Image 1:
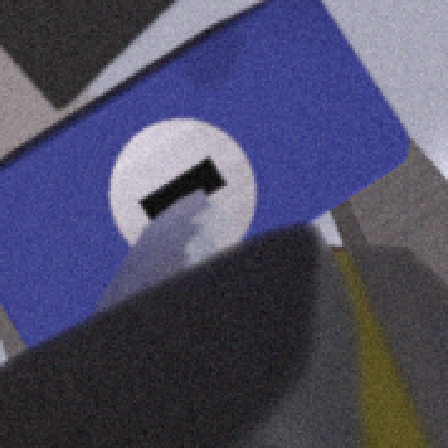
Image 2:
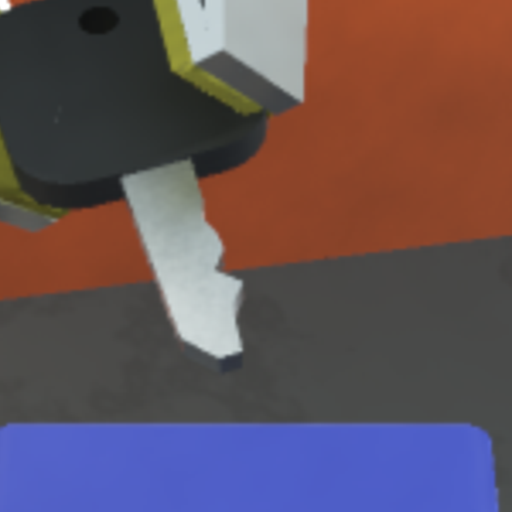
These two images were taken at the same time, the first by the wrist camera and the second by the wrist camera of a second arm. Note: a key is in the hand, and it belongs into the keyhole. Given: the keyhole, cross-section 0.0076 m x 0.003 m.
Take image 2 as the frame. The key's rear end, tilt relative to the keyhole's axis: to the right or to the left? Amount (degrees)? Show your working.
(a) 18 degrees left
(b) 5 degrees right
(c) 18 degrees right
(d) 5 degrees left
Leading end at (231, 362)
30 mm back along its center line: (134, 119)
If it were straight, that would be at (232, 113)
The difference has a component of 96.8 px to the left
At about 10.44 px/mm, that's 96.8 / 10.44 = 9.3 mm
Its rear end leans asin(9.3 / 30) = 18° that way, so its leading end points to the right
Answer: a

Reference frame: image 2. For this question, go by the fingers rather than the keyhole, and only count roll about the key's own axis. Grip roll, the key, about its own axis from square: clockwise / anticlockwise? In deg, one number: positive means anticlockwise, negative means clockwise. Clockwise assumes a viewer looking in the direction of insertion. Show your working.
Across its leading end, its midline runs from (219, 366) to (242, 359)
Square in the fingers, that would run from (221, 369) to (240, 356)
So it's rolled about 31° anticlockwise
Answer: +31

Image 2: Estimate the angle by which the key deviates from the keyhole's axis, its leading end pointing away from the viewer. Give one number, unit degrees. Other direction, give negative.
+1
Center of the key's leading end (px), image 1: (197, 208)
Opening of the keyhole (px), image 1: (182, 192)
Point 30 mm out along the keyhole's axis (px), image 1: (233, 242)
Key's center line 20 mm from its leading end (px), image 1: (149, 308)
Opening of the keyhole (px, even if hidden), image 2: (231, 481)
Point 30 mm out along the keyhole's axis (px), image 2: (232, 206)
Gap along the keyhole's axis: 12.0 mm
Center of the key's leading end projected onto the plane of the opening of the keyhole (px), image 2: (230, 481)
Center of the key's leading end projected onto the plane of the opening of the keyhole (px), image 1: (182, 192)

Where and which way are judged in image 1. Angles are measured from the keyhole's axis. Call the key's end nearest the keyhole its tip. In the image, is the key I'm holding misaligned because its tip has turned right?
Yes

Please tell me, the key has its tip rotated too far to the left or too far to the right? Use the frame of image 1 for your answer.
Too far to the right.
